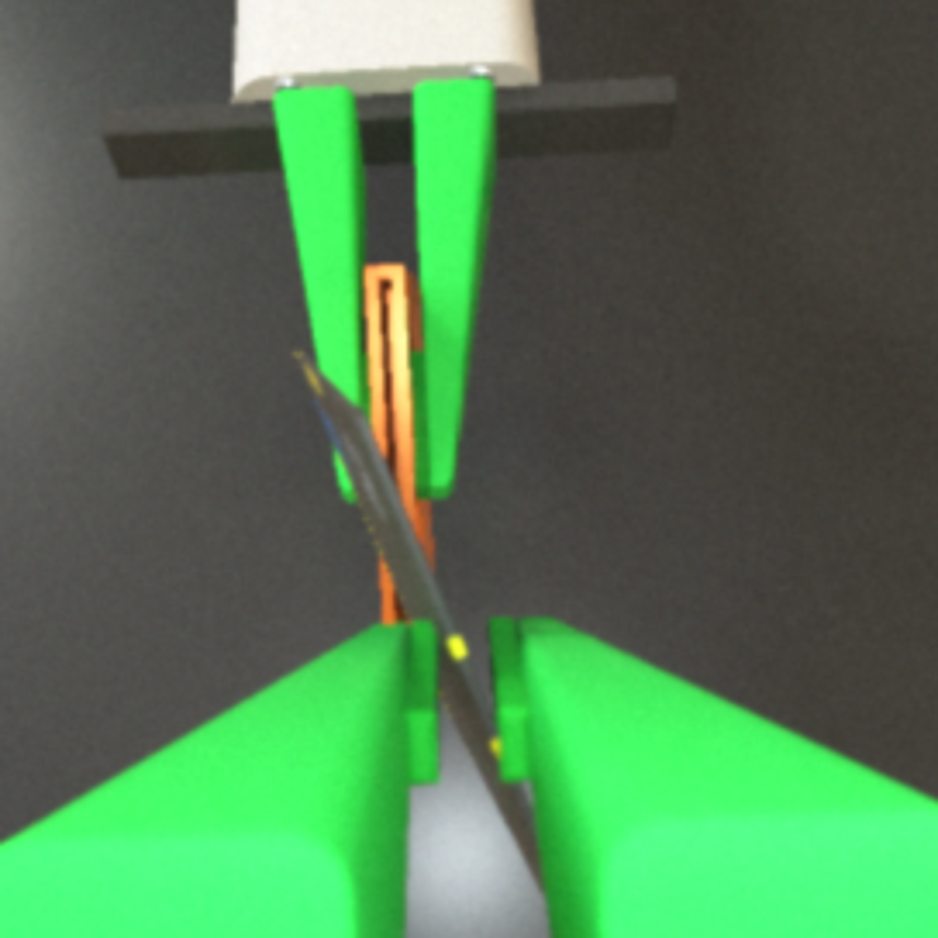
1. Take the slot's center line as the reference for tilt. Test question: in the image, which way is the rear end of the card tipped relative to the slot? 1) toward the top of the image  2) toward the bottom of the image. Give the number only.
2

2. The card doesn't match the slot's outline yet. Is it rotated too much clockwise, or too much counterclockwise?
It's rotated too much counterclockwise.

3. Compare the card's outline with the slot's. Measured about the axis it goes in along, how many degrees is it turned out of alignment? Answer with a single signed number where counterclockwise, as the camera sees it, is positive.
+20 degrees

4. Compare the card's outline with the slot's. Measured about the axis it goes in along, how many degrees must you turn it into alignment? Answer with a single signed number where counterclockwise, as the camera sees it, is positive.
-20 degrees

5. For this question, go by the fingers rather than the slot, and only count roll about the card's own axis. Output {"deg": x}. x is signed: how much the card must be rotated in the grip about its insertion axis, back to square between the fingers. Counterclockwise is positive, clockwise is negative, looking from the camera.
{"deg": -20}

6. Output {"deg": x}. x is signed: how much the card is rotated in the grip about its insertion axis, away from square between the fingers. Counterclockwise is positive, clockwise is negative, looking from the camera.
{"deg": 20}

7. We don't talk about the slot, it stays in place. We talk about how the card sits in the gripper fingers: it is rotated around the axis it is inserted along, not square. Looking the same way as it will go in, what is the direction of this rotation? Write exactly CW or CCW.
CCW

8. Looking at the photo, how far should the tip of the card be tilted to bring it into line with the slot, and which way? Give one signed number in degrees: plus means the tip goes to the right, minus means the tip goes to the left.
10°

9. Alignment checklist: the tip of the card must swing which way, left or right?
right

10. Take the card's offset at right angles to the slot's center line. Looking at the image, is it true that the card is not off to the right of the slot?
Yes

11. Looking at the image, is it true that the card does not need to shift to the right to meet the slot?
No

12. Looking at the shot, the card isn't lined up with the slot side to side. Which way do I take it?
Right

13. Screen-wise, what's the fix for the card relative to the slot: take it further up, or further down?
Take it further up on the screen.
